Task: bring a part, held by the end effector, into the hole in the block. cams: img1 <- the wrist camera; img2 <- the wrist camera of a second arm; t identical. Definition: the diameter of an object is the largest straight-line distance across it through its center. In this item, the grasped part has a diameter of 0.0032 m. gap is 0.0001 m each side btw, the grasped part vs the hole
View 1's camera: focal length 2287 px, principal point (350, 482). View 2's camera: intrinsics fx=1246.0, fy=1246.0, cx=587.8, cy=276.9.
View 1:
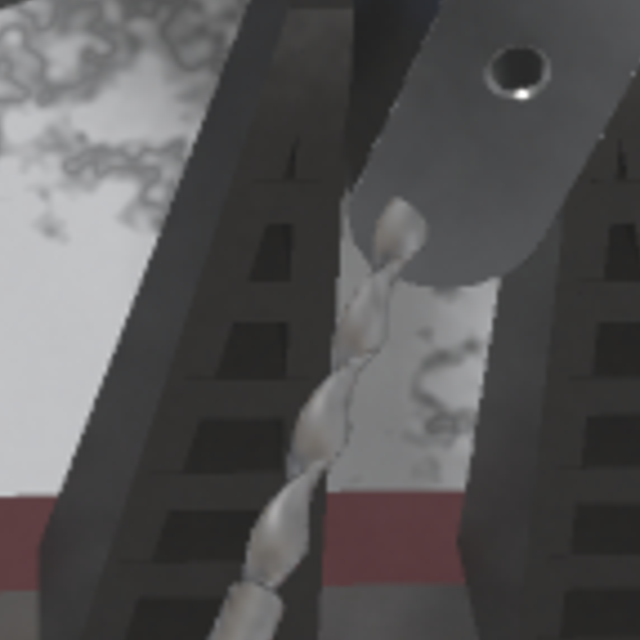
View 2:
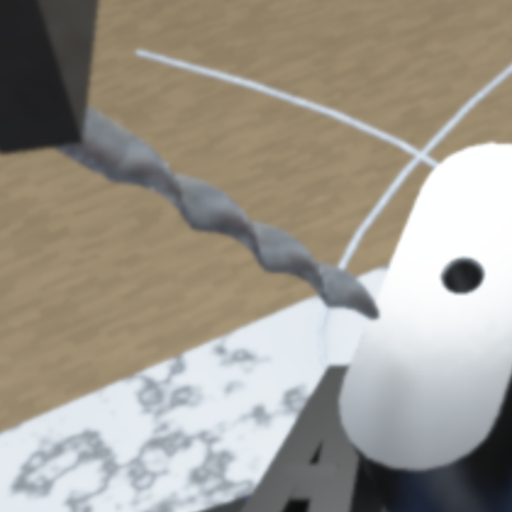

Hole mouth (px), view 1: (518, 72)
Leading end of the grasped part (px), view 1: (408, 214)
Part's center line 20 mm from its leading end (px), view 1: (309, 464)
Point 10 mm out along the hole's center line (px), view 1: (535, 176)
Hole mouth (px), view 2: (462, 275)
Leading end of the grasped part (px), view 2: (367, 307)
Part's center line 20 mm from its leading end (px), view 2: (209, 211)
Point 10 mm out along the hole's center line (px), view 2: (446, 210)
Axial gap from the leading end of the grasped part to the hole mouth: 6.0 mm
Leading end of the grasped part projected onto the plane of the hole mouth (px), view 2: (381, 343)
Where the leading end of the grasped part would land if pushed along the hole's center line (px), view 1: (402, 153)
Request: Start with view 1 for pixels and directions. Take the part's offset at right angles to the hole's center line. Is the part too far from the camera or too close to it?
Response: Too far from the camera, by 5.0 mm.
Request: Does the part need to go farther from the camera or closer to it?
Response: Closer to the camera, by 5.0 mm.
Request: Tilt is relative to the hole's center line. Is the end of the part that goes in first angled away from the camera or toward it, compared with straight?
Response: toward
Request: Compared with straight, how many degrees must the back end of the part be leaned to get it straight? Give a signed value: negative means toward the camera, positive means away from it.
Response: -5°
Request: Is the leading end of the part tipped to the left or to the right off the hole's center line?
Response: Right
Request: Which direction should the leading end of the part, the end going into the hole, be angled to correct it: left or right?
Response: left
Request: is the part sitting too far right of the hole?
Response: no
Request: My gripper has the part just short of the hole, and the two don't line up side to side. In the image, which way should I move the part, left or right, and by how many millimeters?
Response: Right, 7.9 mm
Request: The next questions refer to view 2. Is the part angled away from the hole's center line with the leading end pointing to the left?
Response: No
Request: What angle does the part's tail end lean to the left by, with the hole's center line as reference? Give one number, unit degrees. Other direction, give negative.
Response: 22
